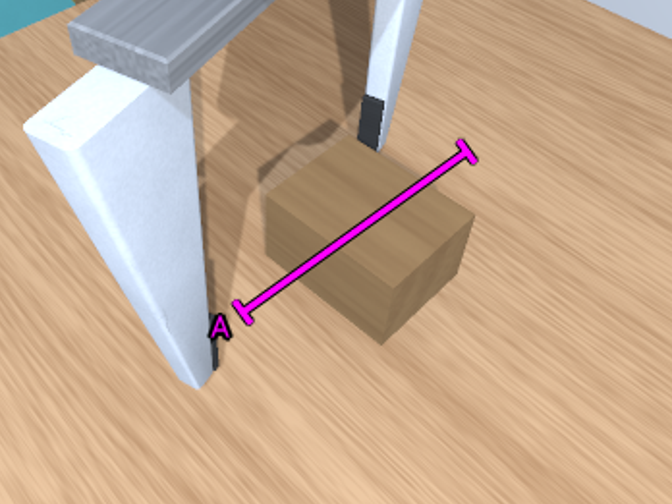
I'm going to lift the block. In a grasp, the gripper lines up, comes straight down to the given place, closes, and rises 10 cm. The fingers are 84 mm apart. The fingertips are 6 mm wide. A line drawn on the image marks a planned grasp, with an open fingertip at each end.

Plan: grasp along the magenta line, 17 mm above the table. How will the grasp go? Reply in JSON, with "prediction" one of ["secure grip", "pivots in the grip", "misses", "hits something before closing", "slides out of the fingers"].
{"prediction": "secure grip"}
